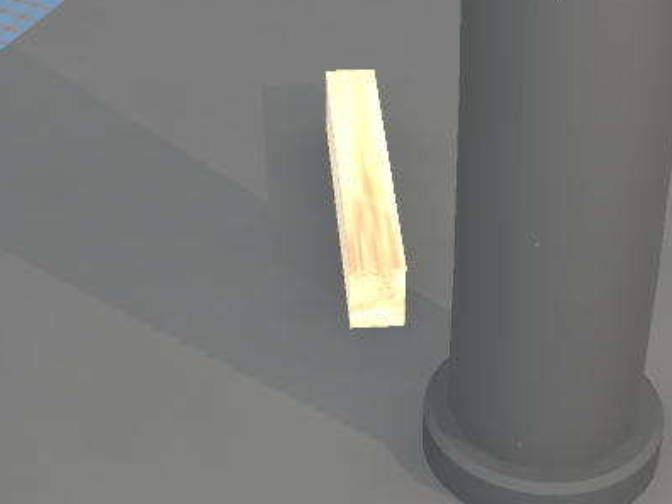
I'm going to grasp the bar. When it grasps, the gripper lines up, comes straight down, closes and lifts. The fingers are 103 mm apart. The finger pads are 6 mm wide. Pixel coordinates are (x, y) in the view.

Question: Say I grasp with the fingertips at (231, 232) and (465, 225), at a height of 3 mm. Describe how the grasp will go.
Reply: It's held firmly, and lifts cleanly.
